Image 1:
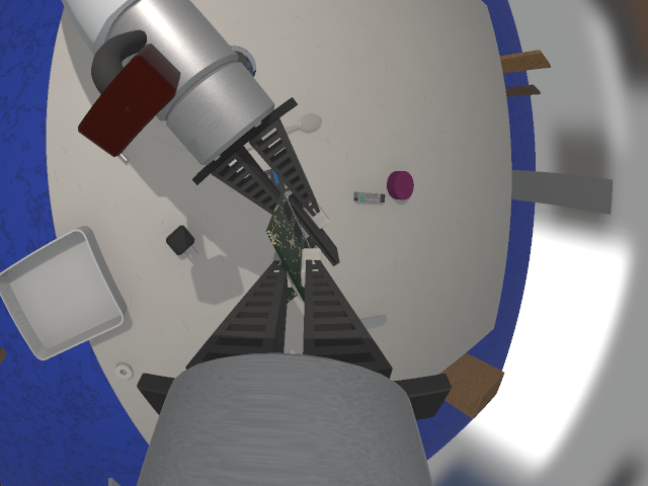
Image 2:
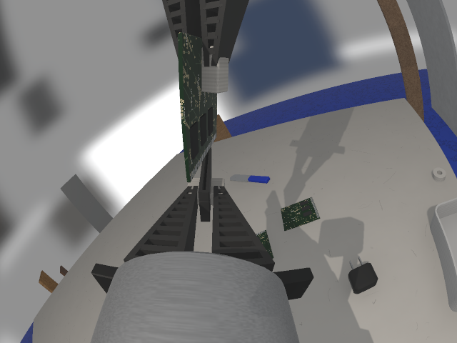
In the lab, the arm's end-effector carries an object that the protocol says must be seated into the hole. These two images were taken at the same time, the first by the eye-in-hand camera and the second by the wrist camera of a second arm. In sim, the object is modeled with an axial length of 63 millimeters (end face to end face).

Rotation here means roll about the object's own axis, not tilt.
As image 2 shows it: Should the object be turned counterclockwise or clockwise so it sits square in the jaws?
clockwise
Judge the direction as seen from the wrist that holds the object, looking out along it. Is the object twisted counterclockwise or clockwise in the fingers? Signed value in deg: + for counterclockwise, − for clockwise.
22
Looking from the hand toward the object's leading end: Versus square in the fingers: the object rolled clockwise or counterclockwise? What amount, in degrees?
counterclockwise, 22°
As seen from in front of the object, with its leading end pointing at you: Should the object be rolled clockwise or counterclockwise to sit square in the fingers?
counterclockwise
